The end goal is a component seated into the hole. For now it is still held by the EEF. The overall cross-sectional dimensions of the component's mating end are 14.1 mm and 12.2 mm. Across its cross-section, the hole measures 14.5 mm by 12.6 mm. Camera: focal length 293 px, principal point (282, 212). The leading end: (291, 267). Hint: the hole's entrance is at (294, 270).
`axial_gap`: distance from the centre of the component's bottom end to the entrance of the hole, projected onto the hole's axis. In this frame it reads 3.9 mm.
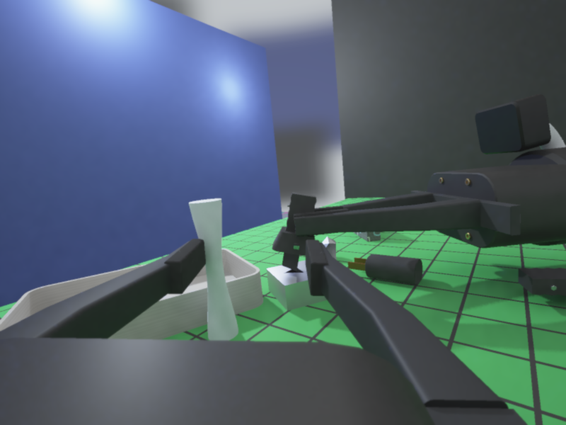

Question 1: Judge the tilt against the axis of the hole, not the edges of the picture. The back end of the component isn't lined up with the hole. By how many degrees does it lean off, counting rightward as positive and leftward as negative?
+15°

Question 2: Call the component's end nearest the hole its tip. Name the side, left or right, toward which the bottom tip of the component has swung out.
left

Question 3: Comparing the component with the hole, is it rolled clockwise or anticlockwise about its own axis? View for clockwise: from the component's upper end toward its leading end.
Clockwise

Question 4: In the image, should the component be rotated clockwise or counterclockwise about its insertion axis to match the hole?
counterclockwise
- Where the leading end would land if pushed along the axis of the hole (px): (292, 272)

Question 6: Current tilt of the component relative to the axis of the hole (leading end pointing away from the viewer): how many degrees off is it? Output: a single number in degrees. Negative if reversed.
2

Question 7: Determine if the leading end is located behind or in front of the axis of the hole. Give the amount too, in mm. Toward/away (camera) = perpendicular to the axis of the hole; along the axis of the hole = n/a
Hard to tell from this view: somewhere between 10.0 mm in front and 0.0 mm. A closer look or another angle would help.
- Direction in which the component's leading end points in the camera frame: [-0.16, 0.97, 0.17]
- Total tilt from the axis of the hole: 15°
